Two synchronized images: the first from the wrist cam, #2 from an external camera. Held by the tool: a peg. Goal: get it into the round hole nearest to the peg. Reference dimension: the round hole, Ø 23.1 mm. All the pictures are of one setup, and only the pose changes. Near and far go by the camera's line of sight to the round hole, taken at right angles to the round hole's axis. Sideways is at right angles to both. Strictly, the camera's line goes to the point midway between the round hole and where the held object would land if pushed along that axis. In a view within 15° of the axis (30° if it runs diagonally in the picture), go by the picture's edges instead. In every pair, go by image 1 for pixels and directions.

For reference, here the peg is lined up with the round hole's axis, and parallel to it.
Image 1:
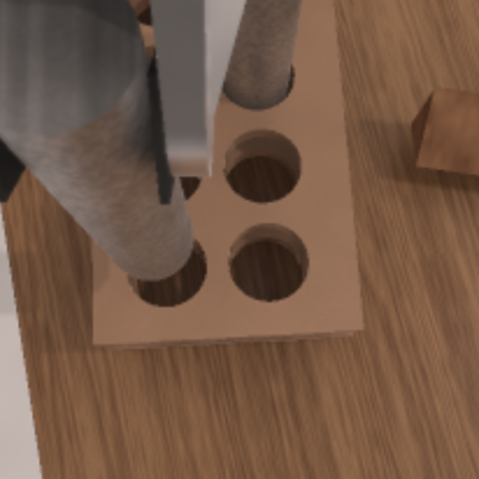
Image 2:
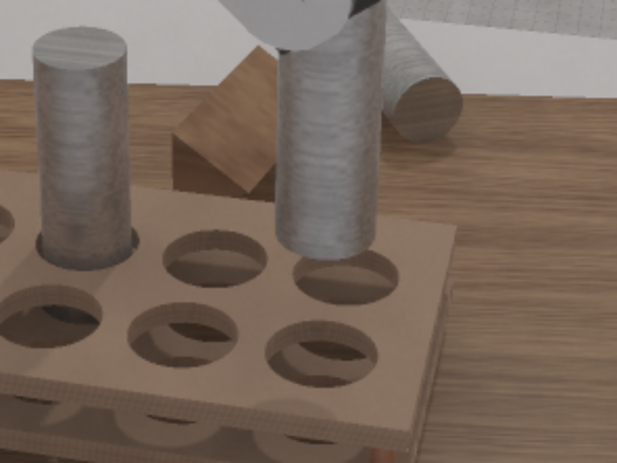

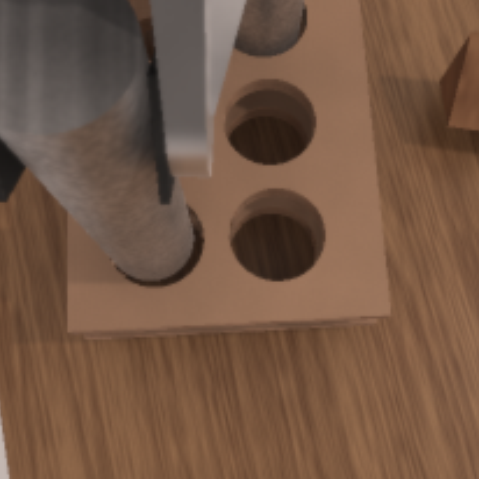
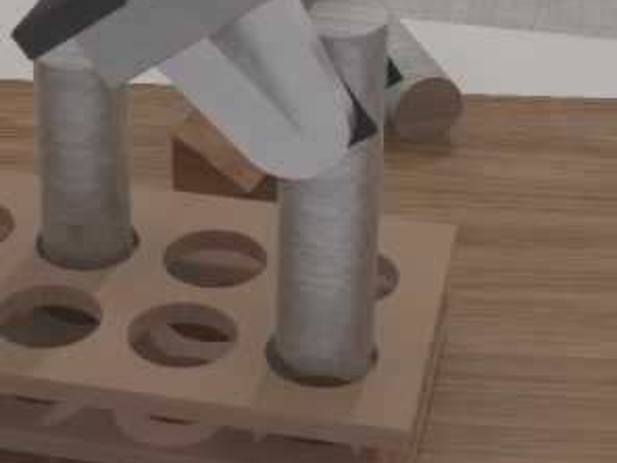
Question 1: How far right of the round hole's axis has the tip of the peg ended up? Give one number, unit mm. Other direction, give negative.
-0.8
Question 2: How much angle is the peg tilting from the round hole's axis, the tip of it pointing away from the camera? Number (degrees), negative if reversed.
0
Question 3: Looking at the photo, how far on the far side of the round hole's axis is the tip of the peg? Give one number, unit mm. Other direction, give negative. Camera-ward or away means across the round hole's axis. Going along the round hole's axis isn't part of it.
-0.3
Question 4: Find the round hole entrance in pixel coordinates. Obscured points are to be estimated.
[155, 239]
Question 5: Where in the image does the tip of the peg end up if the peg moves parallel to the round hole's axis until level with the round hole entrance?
[153, 242]
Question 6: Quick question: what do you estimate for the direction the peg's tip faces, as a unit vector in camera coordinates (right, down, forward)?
[-0.01, 0.18, 0.98]

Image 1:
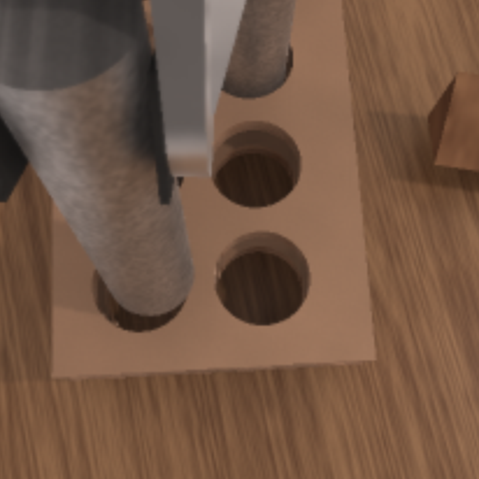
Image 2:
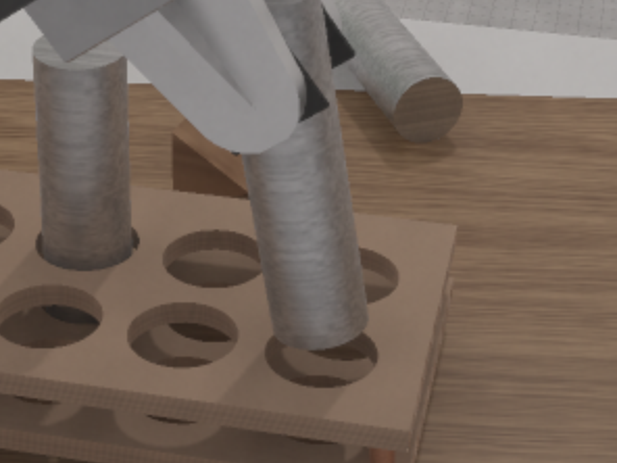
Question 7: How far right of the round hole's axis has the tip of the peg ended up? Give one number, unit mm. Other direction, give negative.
3.3
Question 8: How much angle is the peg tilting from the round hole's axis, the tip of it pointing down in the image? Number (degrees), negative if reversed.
10
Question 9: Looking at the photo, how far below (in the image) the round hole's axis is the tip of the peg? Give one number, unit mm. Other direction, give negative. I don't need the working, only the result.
-1.1
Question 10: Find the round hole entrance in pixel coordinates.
[140, 283]
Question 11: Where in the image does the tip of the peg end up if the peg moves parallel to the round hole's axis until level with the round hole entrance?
[154, 279]
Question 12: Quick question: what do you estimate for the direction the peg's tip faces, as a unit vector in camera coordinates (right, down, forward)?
[-0.01, 0.34, 0.94]
